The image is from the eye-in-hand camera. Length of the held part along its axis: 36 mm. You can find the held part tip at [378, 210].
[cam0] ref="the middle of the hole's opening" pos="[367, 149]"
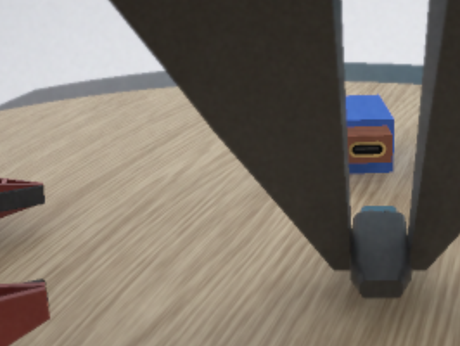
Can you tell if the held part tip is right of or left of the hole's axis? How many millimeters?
2.2 mm left

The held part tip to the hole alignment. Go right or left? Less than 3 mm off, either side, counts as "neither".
neither

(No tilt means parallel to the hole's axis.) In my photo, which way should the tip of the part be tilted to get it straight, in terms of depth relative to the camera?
Toward the camera

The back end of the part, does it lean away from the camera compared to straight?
No

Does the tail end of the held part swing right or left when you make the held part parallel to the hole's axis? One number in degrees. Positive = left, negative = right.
-6

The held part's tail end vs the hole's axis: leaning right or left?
Left

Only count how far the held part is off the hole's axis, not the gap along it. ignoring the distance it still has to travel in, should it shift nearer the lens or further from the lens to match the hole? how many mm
nearer the lens, 3.2 mm

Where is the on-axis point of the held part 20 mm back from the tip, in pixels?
[380, 248]

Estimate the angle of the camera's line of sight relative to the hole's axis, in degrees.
18

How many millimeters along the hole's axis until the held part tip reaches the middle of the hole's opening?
36.7 mm

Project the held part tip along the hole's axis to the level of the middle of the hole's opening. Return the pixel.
[363, 161]
